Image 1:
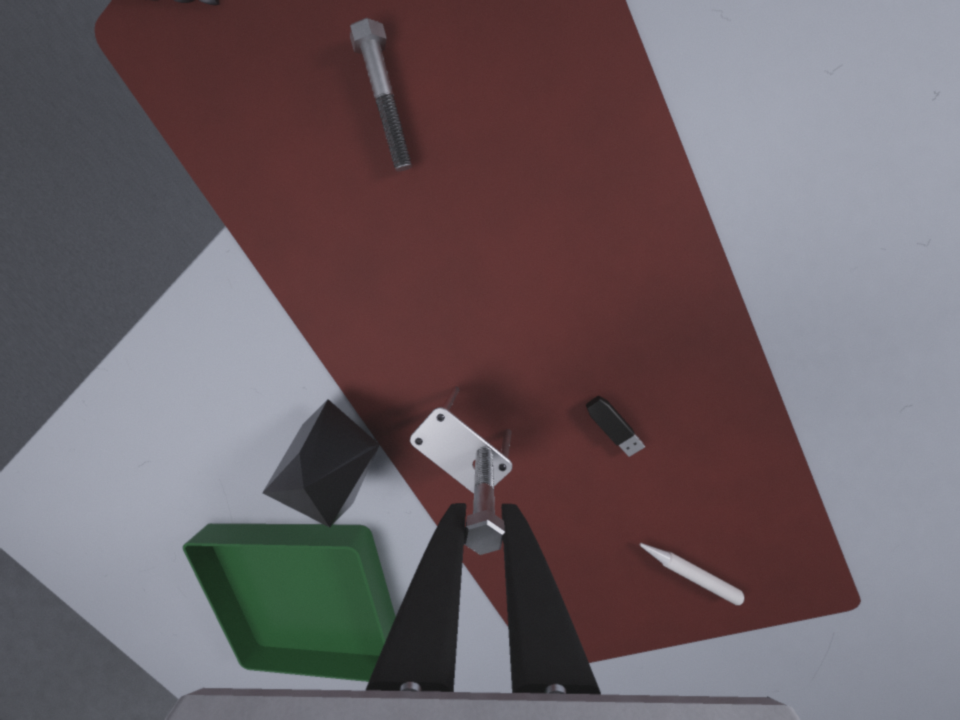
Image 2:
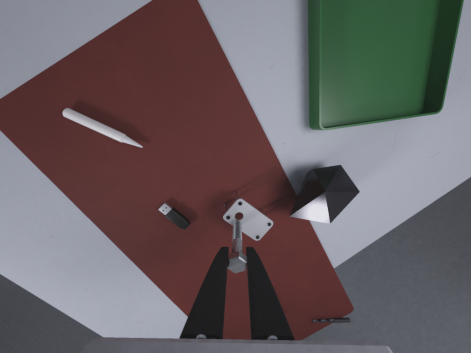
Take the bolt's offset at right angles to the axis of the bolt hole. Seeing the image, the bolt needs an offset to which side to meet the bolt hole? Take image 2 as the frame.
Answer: The right

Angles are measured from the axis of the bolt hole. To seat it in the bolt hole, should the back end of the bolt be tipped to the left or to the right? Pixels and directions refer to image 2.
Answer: right

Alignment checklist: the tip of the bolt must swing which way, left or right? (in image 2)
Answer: left

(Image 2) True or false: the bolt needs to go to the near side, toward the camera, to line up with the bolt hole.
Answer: True

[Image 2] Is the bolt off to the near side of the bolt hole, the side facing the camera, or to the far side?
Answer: far
